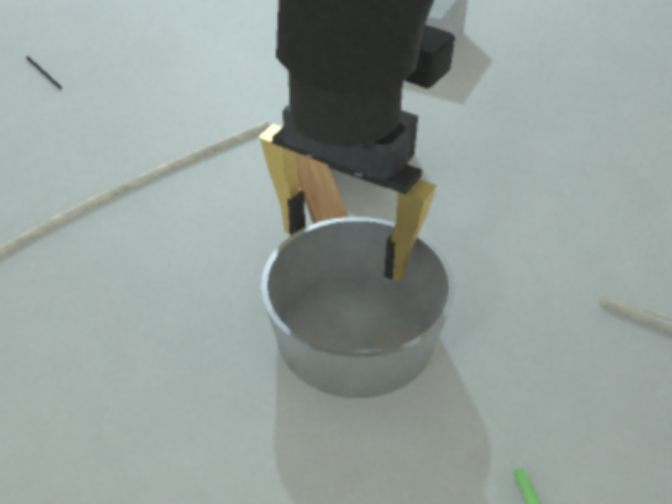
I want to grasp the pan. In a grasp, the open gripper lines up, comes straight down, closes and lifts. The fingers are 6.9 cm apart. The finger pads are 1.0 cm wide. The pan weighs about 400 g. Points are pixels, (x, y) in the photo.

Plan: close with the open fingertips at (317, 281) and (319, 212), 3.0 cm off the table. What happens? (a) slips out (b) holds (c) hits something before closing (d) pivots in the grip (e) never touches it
c
